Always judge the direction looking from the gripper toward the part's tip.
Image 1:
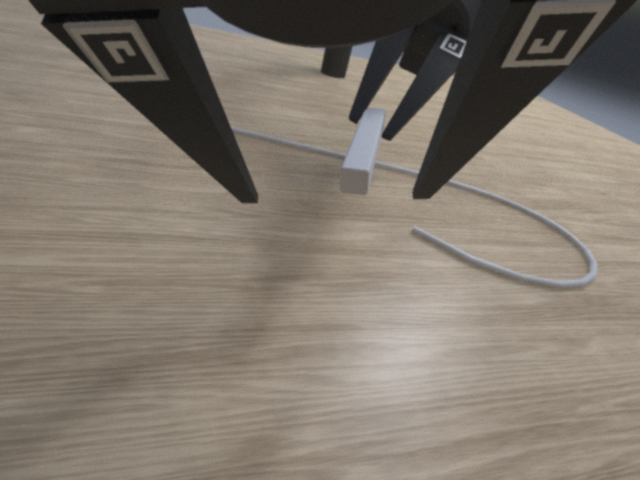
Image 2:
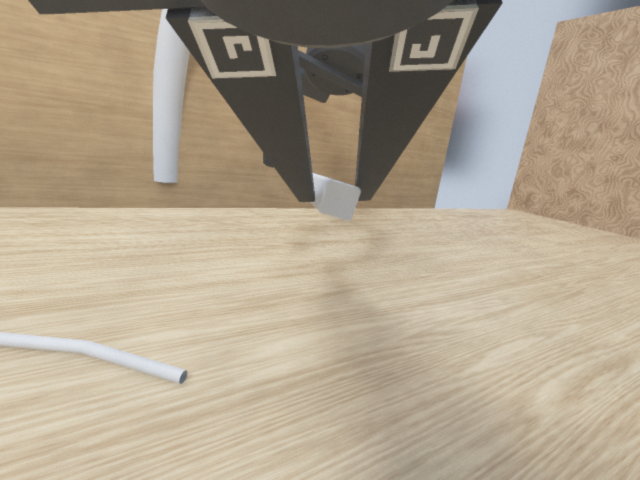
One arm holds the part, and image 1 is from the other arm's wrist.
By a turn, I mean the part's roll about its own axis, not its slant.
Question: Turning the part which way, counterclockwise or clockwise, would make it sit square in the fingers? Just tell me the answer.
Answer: counterclockwise

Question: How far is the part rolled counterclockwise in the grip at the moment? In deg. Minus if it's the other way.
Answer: -19.1
